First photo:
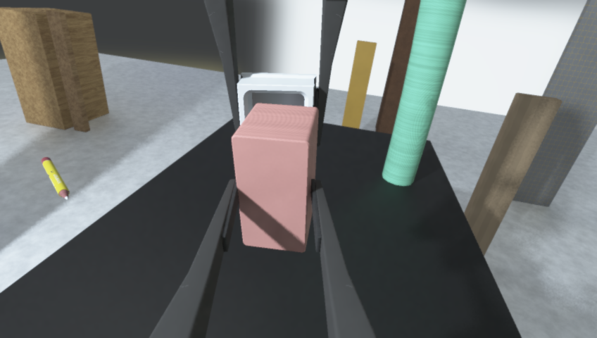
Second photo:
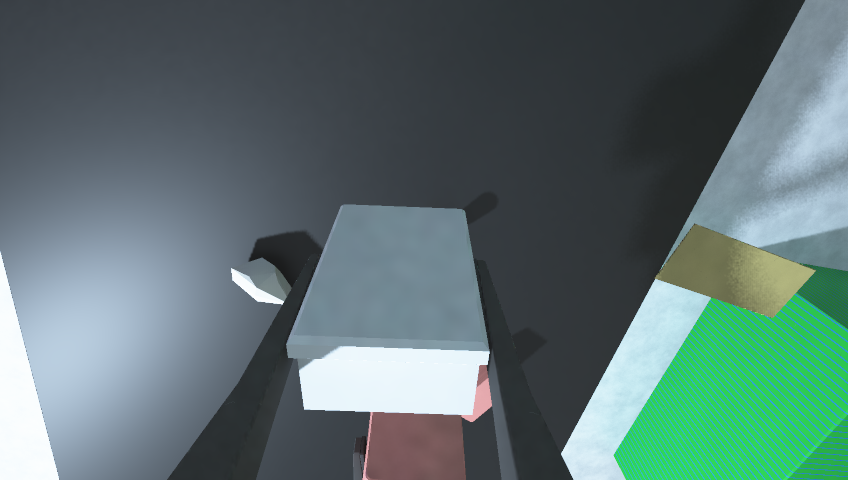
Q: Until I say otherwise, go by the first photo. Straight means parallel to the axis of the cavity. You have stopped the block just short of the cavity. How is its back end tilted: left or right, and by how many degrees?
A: Left, 6°
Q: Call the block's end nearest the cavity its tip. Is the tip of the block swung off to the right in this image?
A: Yes.
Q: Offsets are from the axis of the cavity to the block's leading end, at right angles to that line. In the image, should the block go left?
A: Yes
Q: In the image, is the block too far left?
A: No
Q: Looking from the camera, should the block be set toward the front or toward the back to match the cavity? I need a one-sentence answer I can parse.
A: It should be set toward the back.
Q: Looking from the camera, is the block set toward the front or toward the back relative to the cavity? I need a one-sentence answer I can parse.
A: It is set toward the front.
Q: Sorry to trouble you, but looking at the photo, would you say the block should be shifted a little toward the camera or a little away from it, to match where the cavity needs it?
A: away
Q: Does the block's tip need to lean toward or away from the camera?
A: It needs to lean away from the camera.
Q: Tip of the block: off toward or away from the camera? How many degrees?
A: Toward, 5°
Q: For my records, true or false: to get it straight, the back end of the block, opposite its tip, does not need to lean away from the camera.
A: True
